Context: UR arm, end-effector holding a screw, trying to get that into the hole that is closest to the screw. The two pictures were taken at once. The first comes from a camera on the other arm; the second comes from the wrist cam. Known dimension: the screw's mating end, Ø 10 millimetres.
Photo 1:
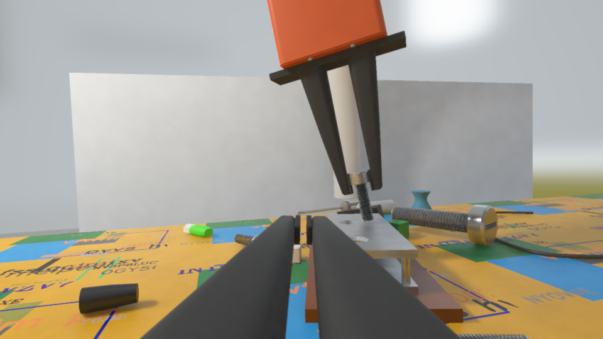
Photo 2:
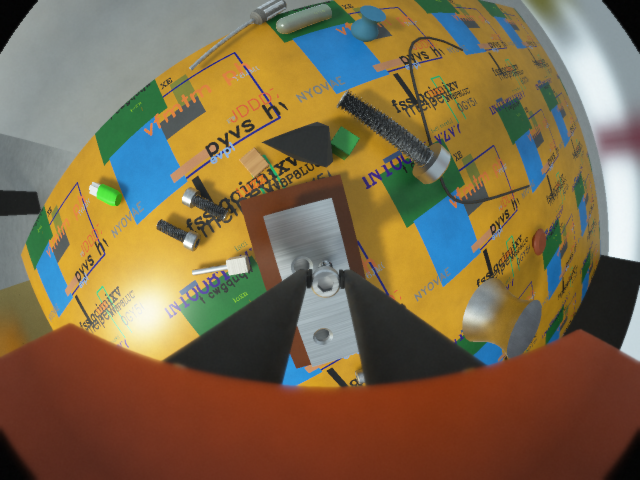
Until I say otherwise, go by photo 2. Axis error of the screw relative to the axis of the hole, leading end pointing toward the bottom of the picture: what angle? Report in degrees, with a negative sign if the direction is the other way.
0.1

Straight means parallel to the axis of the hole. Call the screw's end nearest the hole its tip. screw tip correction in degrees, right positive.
-10.0

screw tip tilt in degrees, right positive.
10.0
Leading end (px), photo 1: [368, 220]
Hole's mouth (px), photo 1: [348, 222]
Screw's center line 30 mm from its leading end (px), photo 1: [360, 184]
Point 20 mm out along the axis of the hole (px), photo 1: [347, 198]
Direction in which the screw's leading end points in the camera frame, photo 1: [0.20, 0.98, -0.01]
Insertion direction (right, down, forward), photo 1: [0.03, 1.00, 0.05]
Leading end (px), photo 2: [325, 267]
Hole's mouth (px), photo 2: [302, 267]
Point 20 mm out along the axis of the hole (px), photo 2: [304, 274]
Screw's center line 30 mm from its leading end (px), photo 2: [325, 279]
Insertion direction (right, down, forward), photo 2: [-0.15, -0.10, 0.98]
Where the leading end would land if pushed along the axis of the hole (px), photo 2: [325, 266]
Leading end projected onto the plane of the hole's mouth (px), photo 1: [368, 223]
